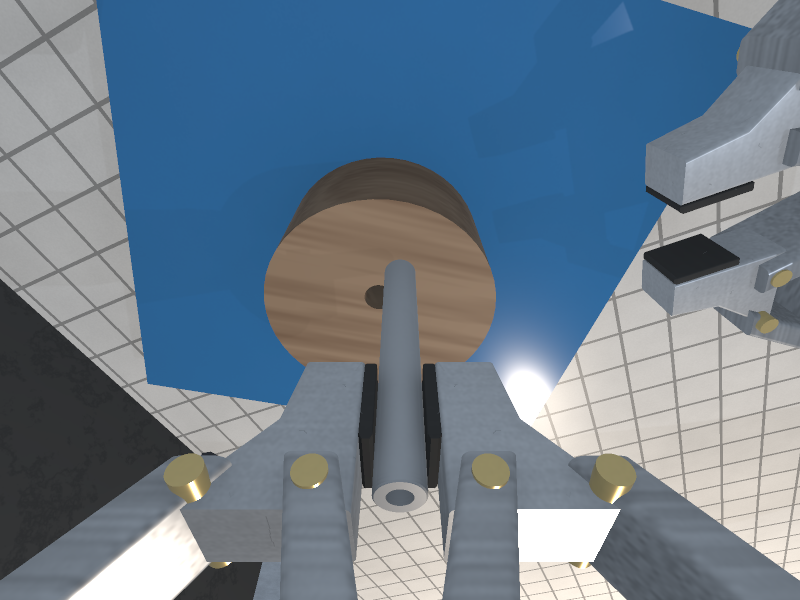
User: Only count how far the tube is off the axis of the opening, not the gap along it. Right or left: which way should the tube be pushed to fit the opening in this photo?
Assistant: It should be pushed to the left.
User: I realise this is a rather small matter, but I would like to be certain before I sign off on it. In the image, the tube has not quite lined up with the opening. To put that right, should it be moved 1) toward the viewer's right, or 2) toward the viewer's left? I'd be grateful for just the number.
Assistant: 2
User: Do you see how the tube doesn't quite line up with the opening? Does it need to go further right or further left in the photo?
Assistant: It needs to go further left.
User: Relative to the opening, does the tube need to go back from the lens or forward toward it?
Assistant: Back from the lens, 13 mm.
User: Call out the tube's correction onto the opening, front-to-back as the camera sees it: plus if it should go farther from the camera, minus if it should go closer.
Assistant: +13 mm
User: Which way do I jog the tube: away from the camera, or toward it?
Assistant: away
